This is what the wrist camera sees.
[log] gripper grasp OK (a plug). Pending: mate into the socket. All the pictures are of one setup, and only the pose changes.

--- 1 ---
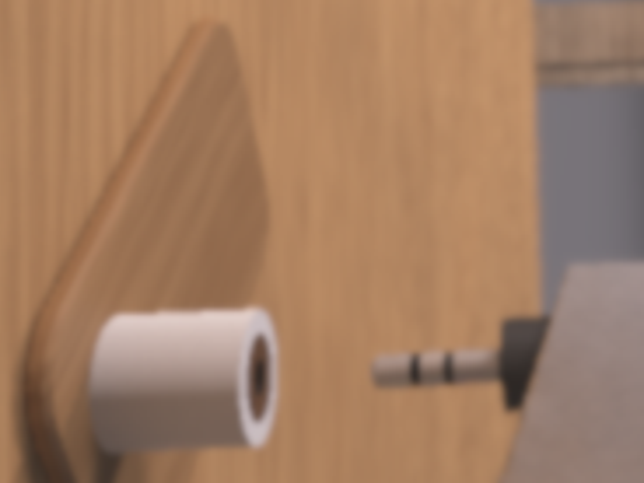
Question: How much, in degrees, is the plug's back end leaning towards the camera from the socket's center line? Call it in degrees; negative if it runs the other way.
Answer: 0
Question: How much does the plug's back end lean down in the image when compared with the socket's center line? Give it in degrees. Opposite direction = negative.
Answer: -1
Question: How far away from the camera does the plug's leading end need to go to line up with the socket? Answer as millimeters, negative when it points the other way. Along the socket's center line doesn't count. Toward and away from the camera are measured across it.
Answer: -1
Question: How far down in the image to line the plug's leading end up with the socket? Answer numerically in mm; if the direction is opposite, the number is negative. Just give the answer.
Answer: 0
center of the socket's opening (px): [259, 377]
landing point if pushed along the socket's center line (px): [261, 377]

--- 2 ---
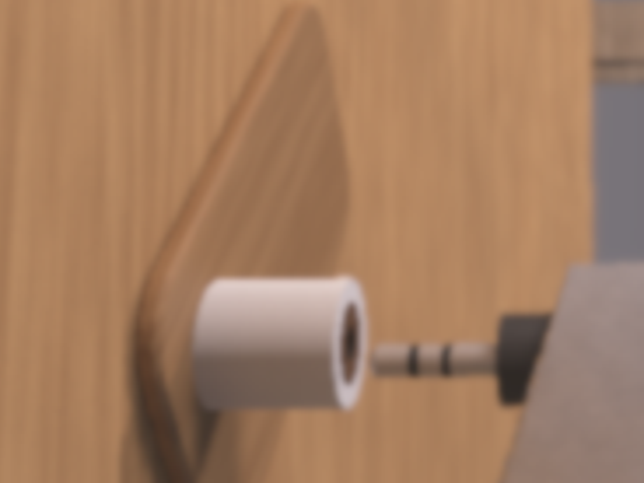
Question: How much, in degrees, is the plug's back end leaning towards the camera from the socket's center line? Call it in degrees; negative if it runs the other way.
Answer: 0
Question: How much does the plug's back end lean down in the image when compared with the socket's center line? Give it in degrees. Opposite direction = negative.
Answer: 0
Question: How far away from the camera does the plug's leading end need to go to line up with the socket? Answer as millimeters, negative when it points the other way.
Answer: 4
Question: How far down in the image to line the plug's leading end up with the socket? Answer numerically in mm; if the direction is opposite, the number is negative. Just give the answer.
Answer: -2
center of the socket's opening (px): [350, 343]
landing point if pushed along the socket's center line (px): [340, 362]

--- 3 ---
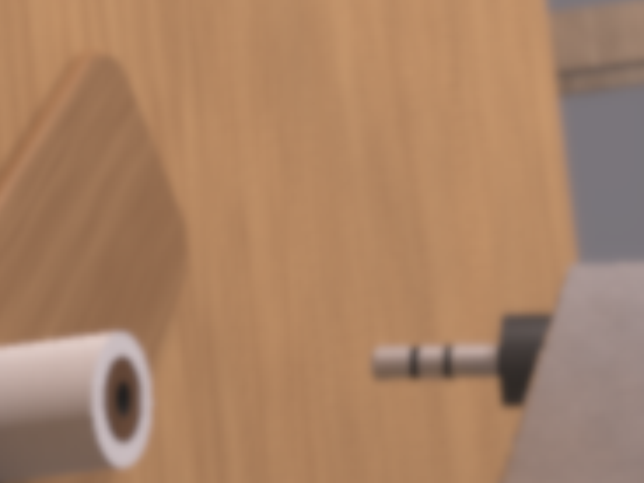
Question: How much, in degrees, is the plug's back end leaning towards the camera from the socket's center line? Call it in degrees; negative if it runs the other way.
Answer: -3
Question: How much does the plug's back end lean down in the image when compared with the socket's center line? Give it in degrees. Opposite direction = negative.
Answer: 6
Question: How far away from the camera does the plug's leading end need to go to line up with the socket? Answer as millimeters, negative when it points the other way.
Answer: -1
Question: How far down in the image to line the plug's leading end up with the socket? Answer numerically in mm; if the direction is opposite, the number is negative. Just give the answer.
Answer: 0
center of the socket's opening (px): [123, 399]
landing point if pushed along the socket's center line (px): [127, 396]
